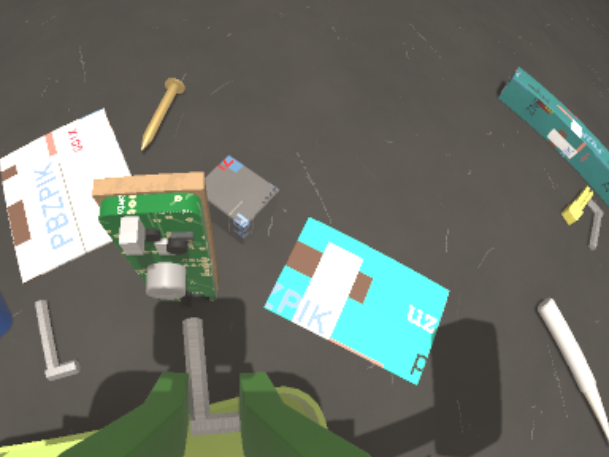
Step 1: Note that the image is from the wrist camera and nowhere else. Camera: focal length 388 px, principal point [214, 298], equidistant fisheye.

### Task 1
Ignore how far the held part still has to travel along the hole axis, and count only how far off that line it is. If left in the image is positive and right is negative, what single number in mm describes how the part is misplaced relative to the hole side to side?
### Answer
-10 mm
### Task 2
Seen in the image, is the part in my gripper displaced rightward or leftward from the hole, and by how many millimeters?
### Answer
Rightward, 10 mm
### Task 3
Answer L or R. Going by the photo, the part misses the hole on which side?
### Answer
R
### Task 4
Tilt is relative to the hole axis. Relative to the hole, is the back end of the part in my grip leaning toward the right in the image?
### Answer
Yes
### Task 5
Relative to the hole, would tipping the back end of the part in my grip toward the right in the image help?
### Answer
No
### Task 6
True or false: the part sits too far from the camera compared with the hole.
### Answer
True
